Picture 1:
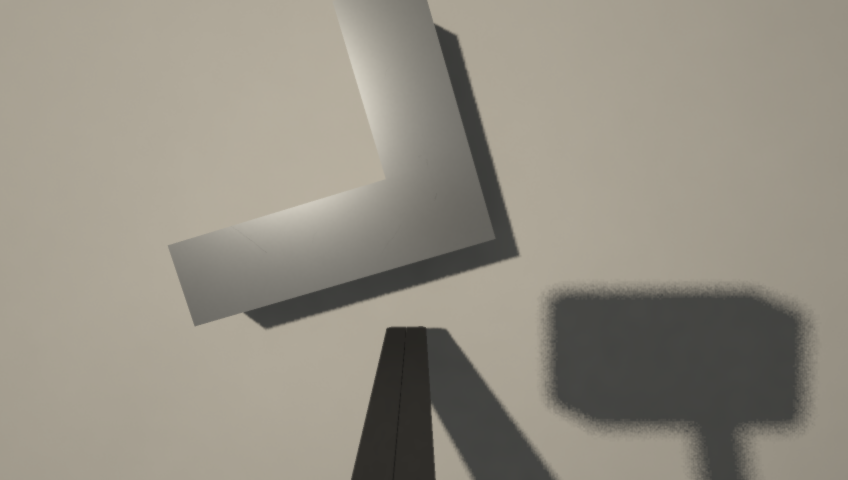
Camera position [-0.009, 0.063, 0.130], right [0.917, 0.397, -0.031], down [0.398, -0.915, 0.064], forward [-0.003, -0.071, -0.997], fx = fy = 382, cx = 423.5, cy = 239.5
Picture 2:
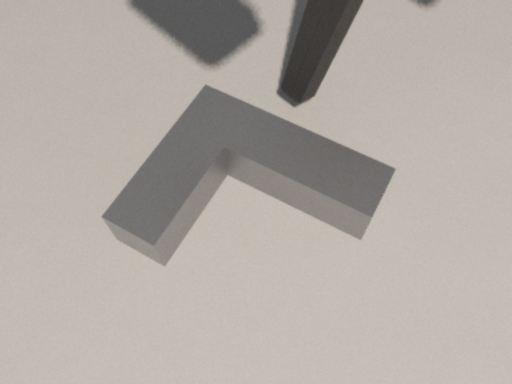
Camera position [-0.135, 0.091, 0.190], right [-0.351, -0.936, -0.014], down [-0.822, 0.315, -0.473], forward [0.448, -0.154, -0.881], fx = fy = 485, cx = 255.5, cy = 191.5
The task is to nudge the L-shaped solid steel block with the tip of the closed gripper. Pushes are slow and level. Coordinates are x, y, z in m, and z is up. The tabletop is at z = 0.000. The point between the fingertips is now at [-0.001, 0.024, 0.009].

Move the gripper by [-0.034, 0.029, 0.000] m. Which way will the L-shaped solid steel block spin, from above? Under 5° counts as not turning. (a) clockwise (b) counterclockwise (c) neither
a

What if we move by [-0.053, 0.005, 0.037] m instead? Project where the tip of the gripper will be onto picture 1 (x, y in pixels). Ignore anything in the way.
[189, 276]

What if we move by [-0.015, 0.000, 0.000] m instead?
[365, 319]
